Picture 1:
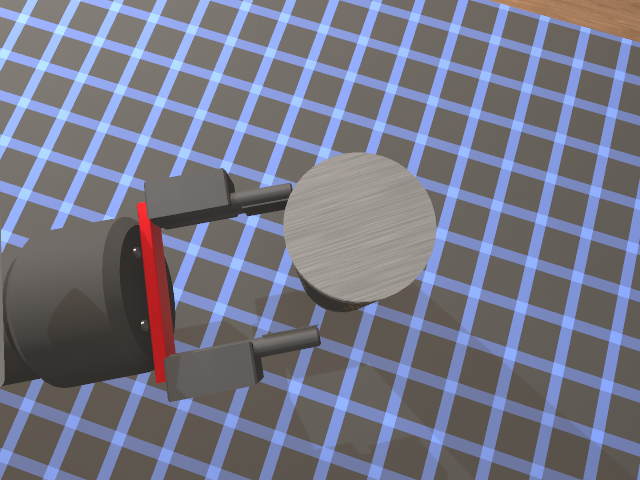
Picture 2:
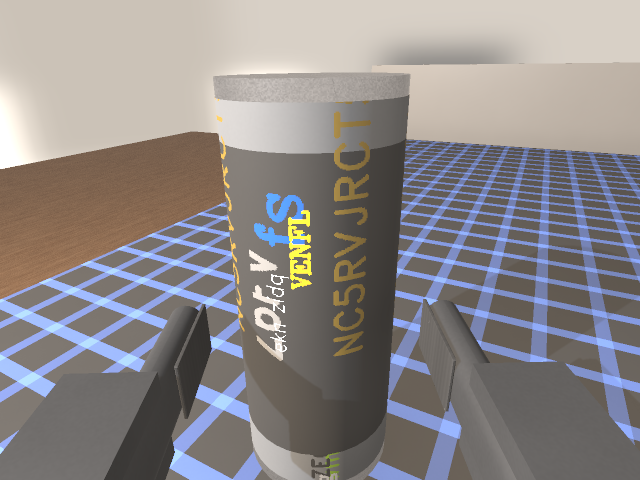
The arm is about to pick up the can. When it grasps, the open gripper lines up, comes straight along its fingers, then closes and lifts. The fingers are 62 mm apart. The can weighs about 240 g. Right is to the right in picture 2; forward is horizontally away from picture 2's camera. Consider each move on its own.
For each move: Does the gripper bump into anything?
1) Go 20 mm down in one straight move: No
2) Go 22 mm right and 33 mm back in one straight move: No
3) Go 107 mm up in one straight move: No
